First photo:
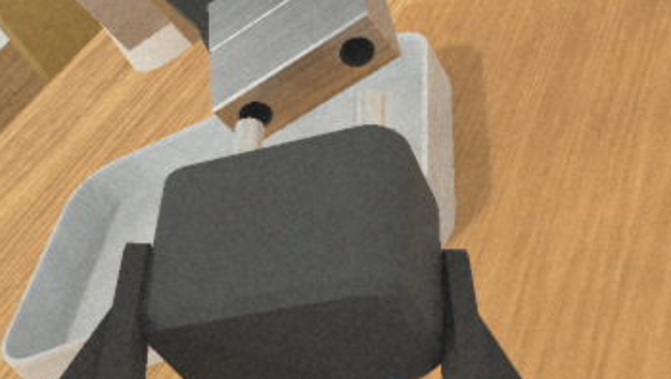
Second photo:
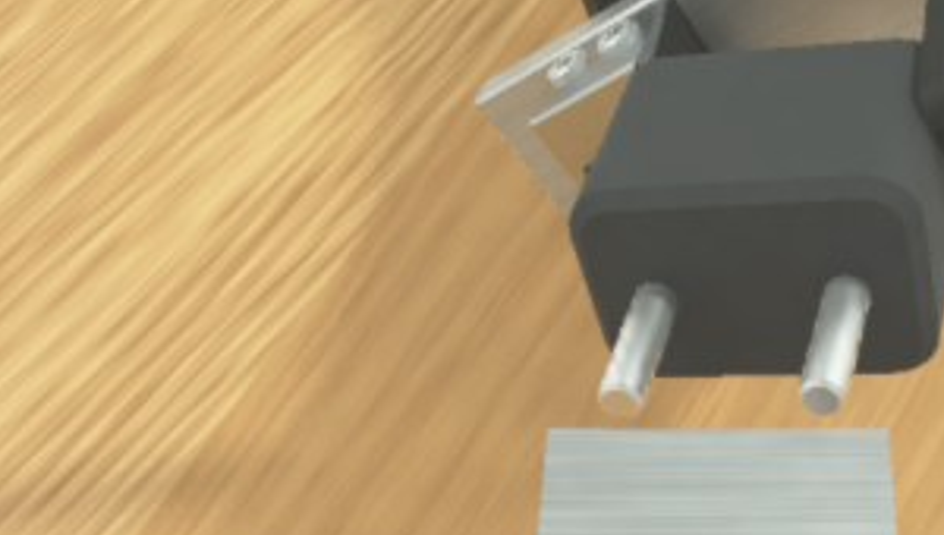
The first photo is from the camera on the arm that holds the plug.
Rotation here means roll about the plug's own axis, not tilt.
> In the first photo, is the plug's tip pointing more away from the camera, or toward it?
Away

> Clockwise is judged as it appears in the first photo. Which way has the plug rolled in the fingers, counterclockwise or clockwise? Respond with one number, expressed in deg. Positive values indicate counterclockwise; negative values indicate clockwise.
23
